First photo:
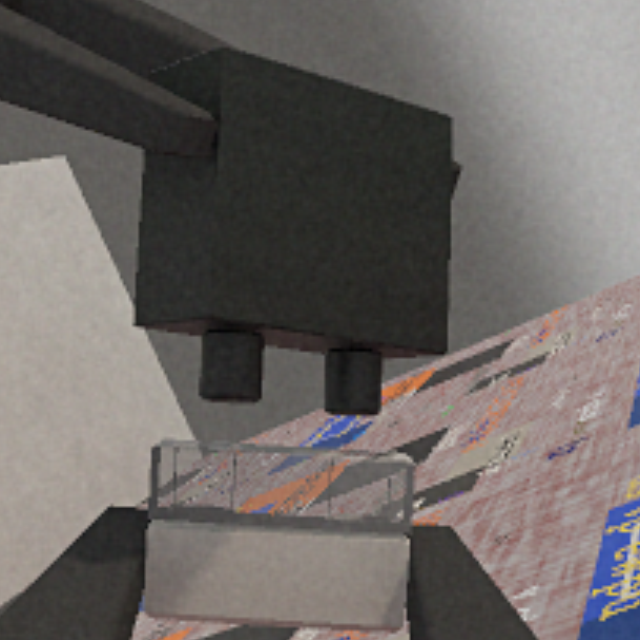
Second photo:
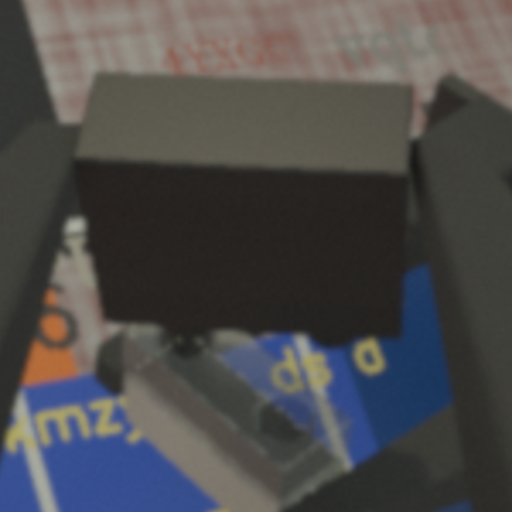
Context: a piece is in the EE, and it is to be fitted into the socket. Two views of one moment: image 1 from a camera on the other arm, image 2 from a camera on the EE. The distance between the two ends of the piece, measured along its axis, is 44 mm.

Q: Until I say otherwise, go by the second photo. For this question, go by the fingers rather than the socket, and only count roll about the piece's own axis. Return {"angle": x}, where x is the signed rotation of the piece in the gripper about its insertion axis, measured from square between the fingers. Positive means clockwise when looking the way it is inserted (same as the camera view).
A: {"angle": 5}
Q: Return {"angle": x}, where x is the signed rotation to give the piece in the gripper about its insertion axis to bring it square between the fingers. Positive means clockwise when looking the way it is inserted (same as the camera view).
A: {"angle": -5}
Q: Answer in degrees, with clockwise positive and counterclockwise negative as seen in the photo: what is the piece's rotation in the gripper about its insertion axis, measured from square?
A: +5°
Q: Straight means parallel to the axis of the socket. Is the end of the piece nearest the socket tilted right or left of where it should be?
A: right
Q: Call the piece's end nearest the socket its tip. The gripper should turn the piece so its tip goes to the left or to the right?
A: So the tip goes to the left.
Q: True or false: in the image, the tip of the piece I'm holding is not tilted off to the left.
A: True
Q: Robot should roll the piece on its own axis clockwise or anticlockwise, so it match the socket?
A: clockwise
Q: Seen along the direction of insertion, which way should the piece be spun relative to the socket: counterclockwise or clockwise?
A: It should be spun clockwise.
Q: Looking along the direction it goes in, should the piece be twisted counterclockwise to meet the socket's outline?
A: No.
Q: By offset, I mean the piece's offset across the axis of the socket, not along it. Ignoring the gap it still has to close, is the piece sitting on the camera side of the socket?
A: No
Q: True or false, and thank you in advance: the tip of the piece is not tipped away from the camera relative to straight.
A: False
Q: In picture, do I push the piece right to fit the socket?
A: No
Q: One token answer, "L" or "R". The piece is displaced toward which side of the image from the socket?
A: R
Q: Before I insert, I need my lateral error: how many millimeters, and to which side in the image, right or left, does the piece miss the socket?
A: 3.3 mm, right
